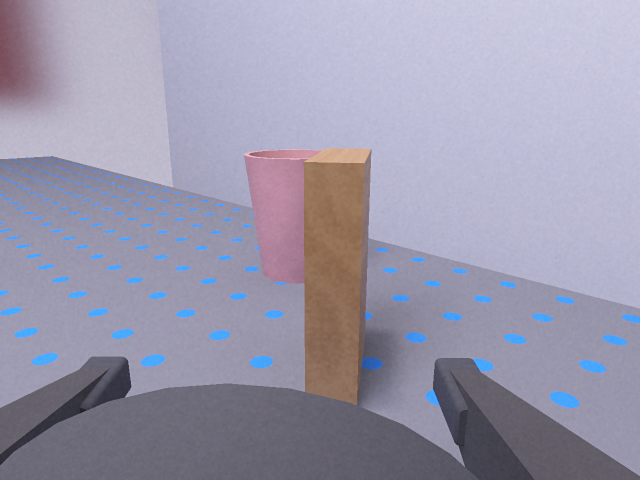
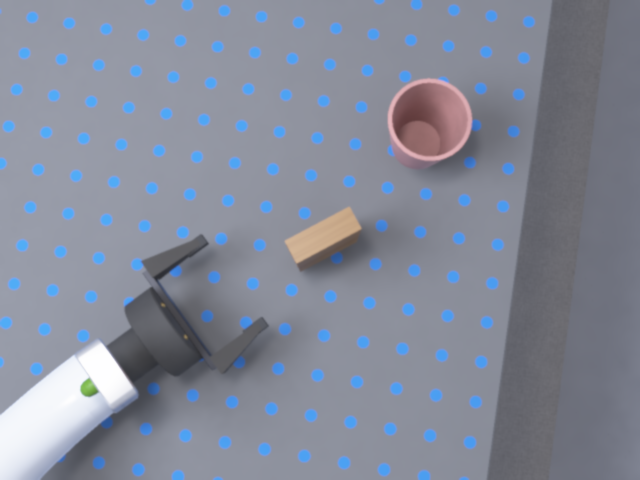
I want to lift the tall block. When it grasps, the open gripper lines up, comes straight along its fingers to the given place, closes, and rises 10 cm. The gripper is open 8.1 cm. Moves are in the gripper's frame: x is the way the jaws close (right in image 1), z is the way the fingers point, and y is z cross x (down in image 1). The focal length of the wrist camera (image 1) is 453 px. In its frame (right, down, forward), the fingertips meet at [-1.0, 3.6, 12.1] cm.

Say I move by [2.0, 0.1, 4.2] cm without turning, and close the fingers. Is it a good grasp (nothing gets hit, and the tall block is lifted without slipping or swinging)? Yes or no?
No
